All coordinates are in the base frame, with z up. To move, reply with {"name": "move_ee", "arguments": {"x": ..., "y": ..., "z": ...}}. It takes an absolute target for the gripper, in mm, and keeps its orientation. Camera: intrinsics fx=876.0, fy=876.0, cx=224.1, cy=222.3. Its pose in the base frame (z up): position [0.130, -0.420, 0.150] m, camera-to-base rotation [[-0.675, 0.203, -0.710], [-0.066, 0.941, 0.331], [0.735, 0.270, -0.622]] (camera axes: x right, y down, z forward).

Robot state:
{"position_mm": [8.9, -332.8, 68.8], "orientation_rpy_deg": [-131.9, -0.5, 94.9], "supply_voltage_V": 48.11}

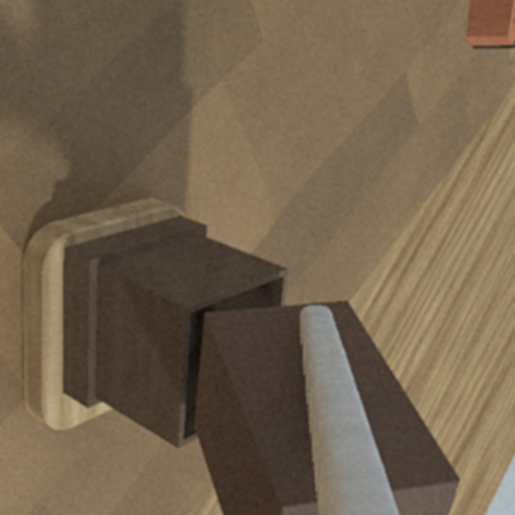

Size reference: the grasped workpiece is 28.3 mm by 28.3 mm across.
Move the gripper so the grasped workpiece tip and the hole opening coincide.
{"name": "move_ee", "arguments": {"x": 3.7, "y": -327.4, "z": 55.7}}
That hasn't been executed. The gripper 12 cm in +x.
{"name": "move_ee", "arguments": {"x": 128.9, "y": -332.8, "z": 68.8}}
